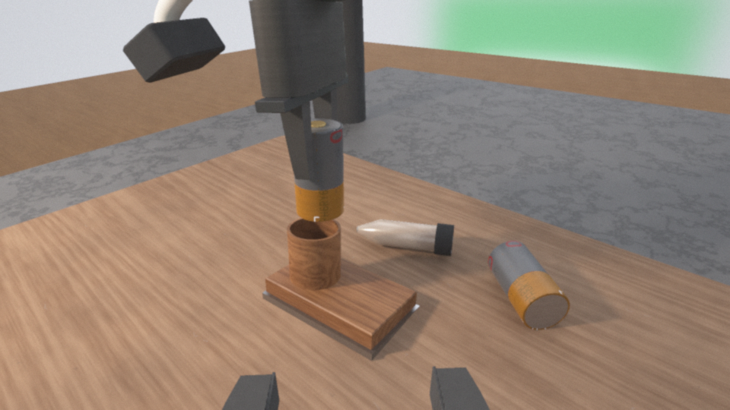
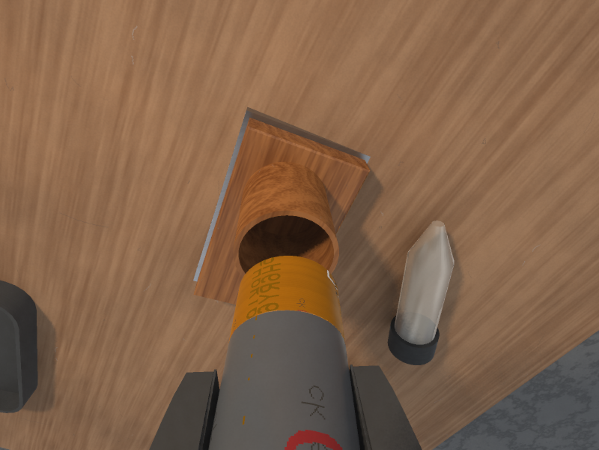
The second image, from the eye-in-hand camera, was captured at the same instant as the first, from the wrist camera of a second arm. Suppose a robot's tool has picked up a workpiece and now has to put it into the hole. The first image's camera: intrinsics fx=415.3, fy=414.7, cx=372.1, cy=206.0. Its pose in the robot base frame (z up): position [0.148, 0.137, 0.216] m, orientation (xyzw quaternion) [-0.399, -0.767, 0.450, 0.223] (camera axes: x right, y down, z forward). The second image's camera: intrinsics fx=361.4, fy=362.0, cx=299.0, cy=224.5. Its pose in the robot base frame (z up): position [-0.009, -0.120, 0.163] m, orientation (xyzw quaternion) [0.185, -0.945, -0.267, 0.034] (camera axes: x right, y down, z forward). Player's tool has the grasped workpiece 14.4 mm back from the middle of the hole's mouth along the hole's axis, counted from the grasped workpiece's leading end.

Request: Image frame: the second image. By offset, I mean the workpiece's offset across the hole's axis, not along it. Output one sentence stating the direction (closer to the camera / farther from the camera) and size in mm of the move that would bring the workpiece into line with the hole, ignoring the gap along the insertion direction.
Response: Move it 4.9 mm closer to the camera.

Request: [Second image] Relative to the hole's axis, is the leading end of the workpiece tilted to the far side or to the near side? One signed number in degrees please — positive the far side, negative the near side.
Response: 0

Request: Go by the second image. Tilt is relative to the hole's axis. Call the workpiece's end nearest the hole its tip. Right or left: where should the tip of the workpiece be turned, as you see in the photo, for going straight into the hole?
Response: left
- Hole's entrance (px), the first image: (314, 227)
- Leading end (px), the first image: (320, 210)
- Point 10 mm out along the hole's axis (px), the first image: (313, 215)
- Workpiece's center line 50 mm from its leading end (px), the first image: (317, 141)
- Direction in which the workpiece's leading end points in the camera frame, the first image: [-0.02, 0.89, 0.46]
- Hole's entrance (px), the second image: (286, 256)
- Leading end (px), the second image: (288, 294)
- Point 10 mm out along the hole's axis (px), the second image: (287, 274)
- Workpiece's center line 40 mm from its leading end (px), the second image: (285, 410)
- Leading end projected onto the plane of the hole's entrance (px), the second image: (287, 266)
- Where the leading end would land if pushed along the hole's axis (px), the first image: (320, 228)
